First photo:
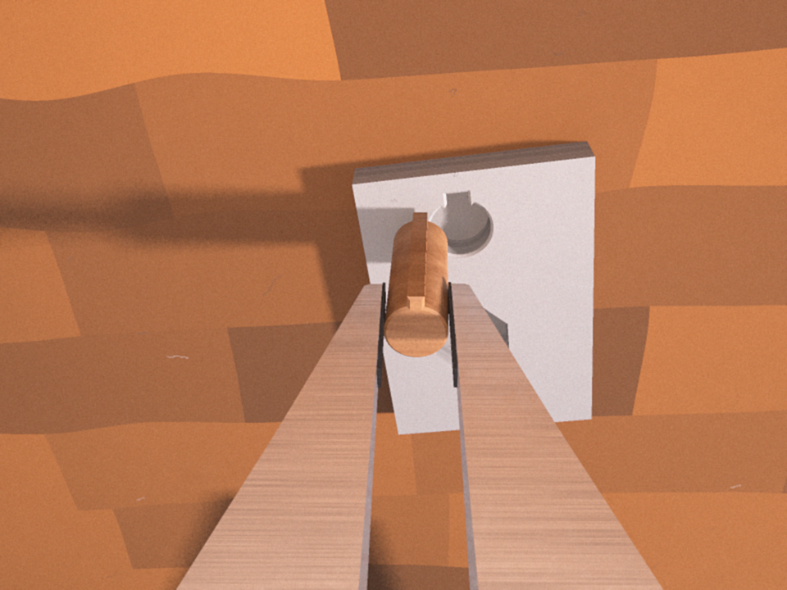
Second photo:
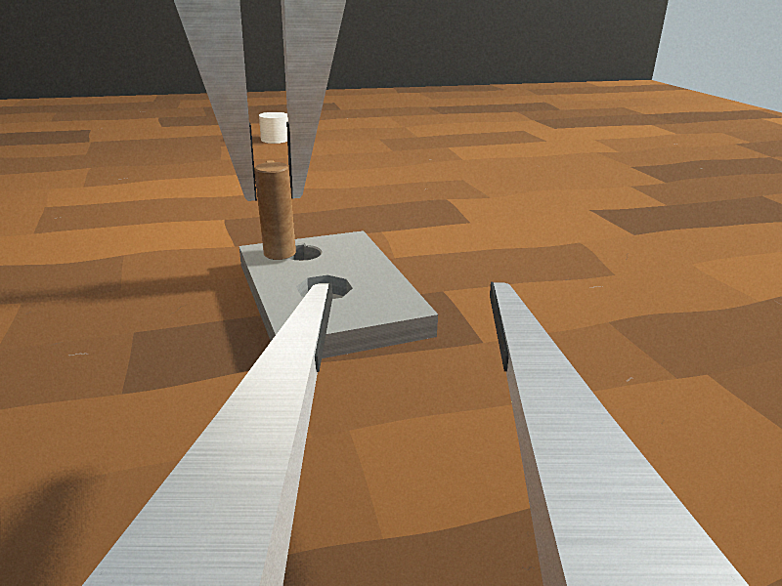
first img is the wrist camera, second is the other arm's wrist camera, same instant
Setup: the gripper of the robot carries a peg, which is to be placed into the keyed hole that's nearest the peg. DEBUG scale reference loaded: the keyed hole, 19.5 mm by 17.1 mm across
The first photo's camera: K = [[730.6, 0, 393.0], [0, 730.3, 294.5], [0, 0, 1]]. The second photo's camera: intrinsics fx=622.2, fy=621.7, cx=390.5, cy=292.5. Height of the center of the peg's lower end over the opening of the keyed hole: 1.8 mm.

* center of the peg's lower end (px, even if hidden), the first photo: (420, 242)
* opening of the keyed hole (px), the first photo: (460, 229)
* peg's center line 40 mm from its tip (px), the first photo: (416, 327)
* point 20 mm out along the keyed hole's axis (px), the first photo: (463, 266)
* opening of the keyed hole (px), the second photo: (302, 252)
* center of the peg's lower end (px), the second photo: (279, 253)
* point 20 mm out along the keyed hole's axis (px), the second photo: (300, 213)
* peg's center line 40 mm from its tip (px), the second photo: (271, 171)
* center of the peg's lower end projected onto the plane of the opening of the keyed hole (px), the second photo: (280, 257)
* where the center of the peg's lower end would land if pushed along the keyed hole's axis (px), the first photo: (420, 239)
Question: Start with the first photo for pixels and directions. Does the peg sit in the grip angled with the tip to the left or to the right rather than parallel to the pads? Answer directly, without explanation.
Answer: right
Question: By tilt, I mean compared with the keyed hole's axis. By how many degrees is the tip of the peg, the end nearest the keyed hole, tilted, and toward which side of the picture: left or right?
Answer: 2° to the right
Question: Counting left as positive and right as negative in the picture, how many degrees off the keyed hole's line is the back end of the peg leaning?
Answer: 2°
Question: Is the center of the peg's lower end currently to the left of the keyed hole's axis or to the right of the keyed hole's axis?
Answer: left
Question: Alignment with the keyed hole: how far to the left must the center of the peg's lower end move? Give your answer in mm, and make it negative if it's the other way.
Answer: -11.3
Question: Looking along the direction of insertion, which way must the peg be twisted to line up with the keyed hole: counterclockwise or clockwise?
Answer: counterclockwise
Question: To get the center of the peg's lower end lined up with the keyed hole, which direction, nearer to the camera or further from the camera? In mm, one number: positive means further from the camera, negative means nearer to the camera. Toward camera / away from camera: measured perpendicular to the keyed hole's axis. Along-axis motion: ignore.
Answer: -2.6
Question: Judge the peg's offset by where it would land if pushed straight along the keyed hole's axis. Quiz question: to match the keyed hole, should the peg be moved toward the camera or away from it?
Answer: Toward it
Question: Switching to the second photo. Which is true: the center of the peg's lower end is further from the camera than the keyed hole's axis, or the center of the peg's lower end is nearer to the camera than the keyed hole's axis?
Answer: nearer
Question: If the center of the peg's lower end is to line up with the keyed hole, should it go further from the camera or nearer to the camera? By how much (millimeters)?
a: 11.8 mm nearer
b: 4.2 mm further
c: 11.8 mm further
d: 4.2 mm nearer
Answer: b
